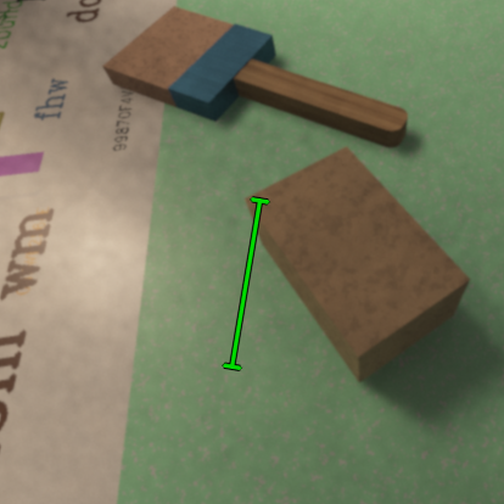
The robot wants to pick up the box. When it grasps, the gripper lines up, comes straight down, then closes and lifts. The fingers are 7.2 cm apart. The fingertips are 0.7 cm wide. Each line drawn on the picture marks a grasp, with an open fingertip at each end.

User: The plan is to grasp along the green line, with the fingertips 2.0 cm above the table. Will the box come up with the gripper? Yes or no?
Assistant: No
